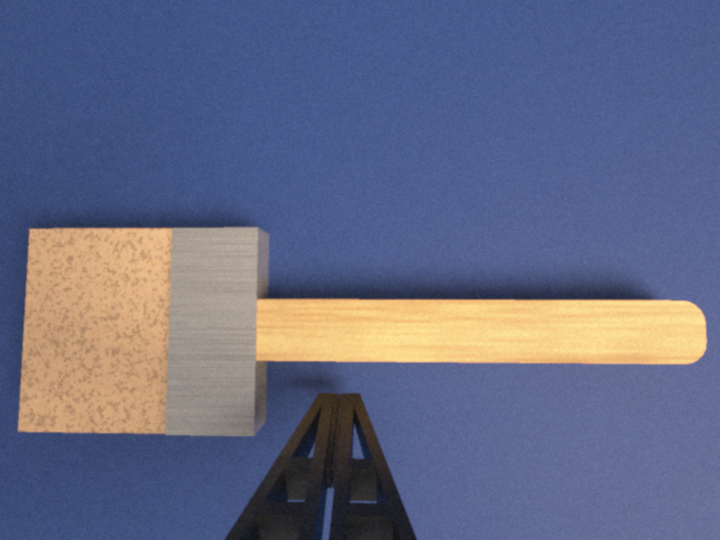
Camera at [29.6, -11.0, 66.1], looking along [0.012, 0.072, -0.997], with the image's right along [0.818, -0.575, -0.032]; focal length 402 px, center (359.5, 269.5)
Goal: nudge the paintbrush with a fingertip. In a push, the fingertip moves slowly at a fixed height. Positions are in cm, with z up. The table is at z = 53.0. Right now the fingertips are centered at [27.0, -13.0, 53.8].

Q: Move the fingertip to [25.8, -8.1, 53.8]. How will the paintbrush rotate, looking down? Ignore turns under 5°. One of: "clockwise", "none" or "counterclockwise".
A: none

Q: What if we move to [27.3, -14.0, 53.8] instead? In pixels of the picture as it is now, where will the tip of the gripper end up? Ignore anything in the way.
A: [367, 422]
